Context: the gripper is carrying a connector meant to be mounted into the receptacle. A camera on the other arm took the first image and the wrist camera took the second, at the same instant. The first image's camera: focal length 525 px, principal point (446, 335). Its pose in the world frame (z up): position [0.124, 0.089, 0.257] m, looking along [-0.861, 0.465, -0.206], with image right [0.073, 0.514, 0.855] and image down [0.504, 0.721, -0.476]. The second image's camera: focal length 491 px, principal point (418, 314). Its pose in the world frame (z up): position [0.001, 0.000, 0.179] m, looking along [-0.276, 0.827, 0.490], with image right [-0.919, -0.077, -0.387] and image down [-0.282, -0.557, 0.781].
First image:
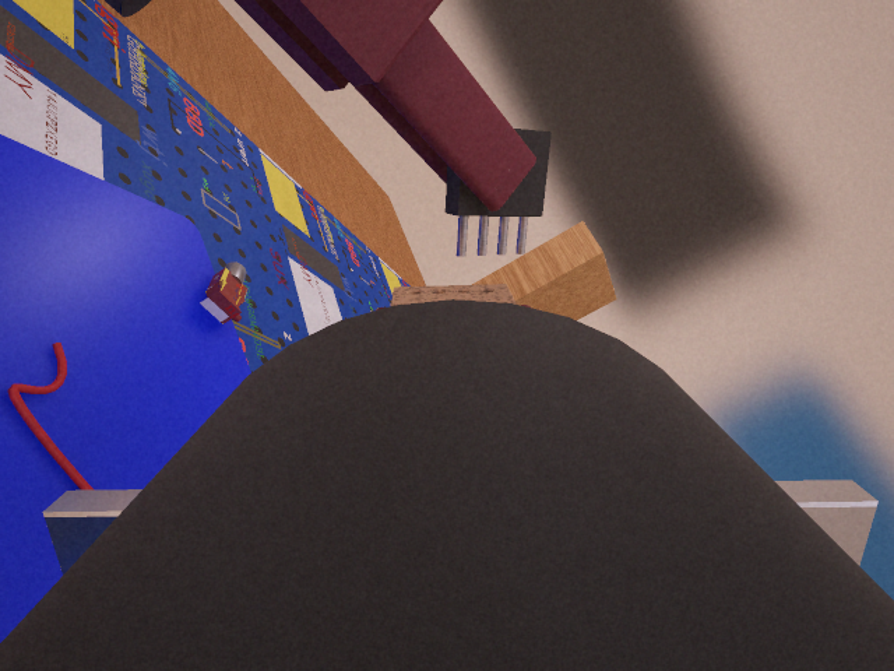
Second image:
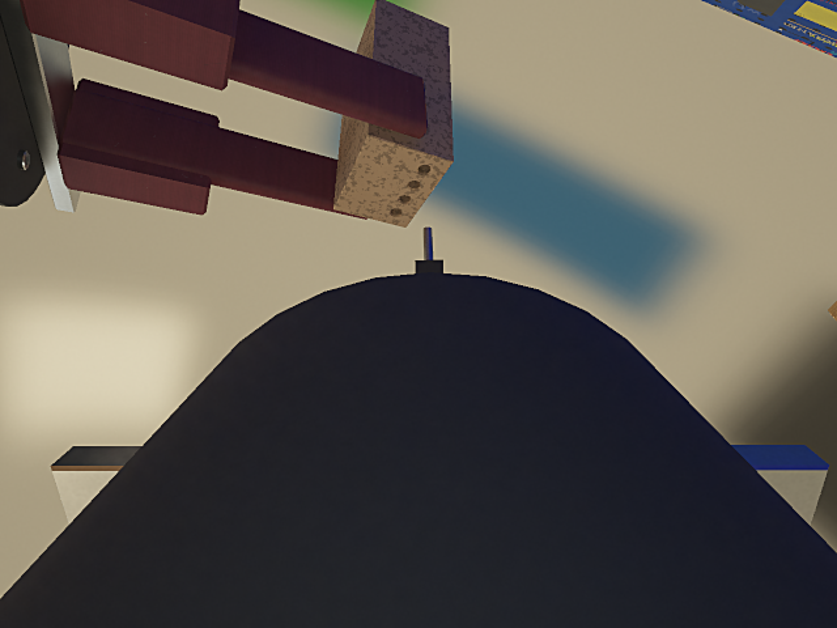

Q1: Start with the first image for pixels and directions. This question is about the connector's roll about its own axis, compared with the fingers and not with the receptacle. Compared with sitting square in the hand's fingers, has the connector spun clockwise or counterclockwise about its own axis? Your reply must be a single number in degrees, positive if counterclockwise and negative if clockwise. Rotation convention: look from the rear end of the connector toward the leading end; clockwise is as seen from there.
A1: 0
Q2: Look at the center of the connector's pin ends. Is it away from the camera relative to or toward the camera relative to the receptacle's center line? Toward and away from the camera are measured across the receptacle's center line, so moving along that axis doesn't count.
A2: away
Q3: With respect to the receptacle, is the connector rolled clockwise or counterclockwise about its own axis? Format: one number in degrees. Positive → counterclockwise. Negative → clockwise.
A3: 25
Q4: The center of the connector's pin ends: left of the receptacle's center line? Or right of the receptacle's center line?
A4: right
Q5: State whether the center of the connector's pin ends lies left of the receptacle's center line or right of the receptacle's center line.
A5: right
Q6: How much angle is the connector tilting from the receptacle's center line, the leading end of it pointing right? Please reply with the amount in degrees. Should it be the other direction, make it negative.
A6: -4
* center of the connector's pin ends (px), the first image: (491, 254)
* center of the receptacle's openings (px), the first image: (450, 291)
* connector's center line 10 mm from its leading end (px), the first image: (493, 225)
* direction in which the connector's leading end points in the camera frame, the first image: [-0.05, 0.95, 0.32]
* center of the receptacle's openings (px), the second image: (409, 192)
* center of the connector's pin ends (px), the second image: (427, 245)
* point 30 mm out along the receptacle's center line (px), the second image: (408, 271)
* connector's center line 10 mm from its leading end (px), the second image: (428, 271)
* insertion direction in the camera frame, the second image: [0.00, -0.91, 0.42]
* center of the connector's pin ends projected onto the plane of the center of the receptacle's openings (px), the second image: (427, 226)
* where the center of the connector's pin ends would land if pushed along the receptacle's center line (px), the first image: (491, 278)
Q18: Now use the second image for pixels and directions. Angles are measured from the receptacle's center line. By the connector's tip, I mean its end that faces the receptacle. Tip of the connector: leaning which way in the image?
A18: Left
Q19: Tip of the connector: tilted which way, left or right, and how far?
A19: 2° to the left
